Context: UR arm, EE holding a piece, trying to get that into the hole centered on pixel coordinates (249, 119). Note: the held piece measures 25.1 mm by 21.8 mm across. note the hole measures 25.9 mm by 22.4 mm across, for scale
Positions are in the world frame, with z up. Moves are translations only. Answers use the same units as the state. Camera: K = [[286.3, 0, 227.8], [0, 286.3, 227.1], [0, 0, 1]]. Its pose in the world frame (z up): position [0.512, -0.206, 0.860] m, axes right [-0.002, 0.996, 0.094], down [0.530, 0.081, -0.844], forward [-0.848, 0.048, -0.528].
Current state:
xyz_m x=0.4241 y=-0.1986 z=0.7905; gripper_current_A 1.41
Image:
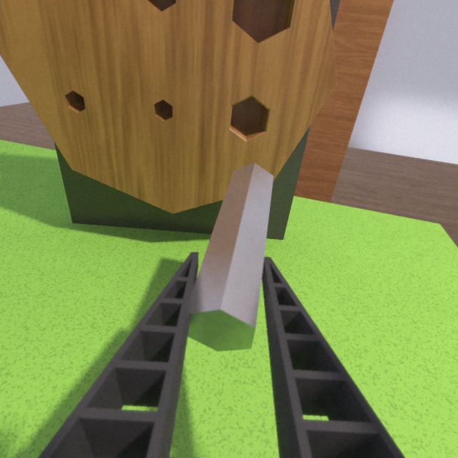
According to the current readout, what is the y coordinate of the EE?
-0.1986 m
